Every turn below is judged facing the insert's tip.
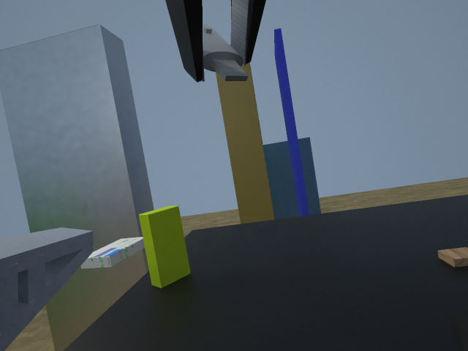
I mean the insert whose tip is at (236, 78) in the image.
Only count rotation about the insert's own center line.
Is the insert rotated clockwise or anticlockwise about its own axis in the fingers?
Clockwise
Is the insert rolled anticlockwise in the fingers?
No
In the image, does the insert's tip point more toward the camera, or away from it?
Toward
